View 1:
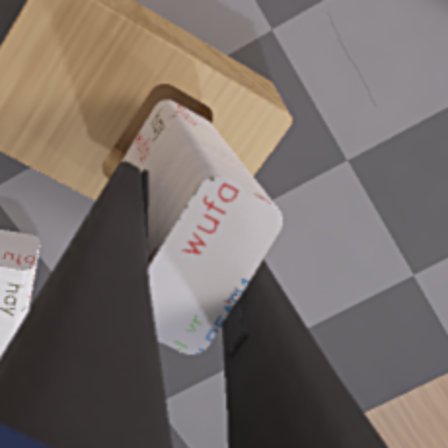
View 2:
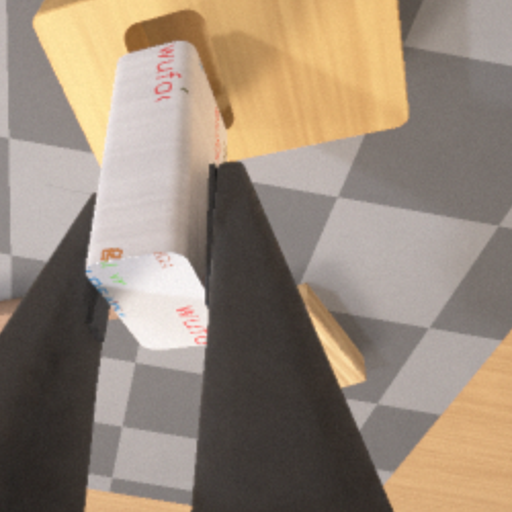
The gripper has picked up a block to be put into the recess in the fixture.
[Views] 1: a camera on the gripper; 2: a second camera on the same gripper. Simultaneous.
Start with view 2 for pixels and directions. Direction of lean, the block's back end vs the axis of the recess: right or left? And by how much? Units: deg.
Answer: 4 degrees right
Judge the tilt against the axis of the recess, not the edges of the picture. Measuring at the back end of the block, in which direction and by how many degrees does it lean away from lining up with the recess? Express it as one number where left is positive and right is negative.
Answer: -4°
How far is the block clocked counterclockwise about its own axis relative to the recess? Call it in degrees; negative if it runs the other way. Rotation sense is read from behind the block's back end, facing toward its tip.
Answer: 0
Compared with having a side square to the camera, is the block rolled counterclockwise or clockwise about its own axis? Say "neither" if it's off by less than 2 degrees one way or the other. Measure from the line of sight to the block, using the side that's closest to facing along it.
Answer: Counterclockwise
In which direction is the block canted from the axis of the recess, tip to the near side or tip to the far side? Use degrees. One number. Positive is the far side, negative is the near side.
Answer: -10
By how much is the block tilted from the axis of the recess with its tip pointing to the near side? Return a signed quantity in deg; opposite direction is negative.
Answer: 10
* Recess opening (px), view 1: (157,142)
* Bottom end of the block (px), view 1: (159,162)
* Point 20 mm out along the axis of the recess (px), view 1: (159,181)
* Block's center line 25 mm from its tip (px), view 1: (176,202)
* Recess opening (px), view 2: (181,80)
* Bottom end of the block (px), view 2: (175,102)
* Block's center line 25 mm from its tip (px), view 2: (169,186)
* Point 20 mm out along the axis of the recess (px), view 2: (173,127)
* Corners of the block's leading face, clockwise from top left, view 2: (111,57), (191,37), (230,142), (161,156)
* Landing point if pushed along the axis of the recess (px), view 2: (178,80)
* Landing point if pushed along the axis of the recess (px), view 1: (158,144)
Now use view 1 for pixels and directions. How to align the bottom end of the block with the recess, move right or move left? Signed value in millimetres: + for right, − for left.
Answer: -0.3
